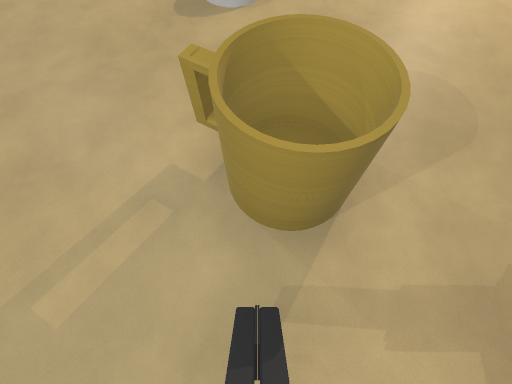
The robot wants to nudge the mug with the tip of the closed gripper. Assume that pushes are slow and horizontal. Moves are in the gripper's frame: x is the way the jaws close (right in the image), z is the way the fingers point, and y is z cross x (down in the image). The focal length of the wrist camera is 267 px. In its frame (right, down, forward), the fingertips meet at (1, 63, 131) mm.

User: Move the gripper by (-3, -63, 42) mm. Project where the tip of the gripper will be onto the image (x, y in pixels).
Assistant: (252, 185)

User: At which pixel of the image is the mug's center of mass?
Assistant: (285, 138)

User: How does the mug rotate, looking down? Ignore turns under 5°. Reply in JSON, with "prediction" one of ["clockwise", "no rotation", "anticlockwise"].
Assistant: {"prediction": "clockwise"}

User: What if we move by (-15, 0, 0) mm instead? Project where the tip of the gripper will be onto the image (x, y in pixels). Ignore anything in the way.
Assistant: (227, 319)

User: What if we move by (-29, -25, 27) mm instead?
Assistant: (207, 252)

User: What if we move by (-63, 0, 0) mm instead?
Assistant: (128, 319)
